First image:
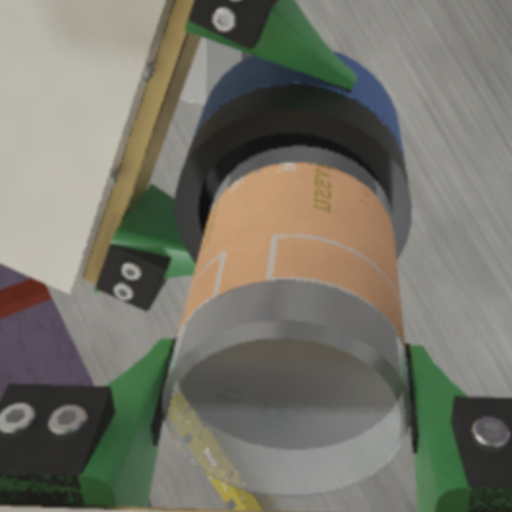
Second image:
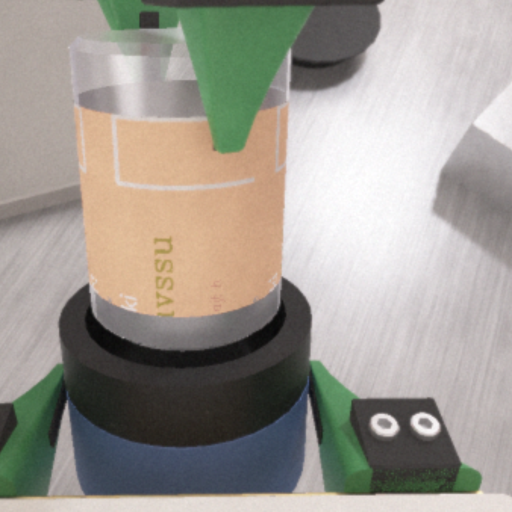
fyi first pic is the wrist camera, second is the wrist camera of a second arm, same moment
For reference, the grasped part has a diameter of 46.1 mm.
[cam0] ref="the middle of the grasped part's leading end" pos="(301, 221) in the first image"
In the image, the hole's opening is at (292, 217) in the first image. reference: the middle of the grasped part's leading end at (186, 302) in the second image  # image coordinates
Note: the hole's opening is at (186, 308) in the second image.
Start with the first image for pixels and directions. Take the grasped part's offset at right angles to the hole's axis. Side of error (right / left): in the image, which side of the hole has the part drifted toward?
Right
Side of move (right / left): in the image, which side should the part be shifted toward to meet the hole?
Left
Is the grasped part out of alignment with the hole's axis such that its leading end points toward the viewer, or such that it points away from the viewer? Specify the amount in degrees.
toward, 1°
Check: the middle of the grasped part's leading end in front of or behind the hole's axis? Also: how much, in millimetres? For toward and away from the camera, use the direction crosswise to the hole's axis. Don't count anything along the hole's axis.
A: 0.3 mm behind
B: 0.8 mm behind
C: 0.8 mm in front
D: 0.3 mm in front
B
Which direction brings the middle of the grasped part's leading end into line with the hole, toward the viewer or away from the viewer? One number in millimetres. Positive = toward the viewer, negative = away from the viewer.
+0.8
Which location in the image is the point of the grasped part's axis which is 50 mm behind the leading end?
(290, 367)
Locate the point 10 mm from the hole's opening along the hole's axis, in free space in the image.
(290, 240)
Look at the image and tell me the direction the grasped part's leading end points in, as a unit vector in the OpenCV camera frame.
[0.03, -0.50, 0.87]
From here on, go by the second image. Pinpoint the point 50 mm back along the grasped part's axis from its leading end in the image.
(182, 100)
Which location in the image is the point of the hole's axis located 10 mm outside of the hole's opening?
(184, 272)
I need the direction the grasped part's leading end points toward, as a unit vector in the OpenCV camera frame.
[0.00, 0.93, 0.36]
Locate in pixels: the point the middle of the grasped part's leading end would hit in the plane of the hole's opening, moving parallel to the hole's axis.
(186, 303)
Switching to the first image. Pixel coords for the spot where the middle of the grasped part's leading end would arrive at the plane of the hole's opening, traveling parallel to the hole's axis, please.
(301, 220)
